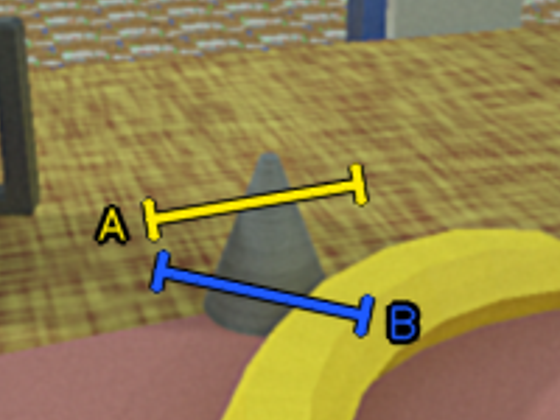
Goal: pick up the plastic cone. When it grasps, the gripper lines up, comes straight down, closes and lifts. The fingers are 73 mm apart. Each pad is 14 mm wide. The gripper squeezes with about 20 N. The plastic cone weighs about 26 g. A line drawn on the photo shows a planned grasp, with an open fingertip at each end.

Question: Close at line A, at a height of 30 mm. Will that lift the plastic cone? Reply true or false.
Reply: false
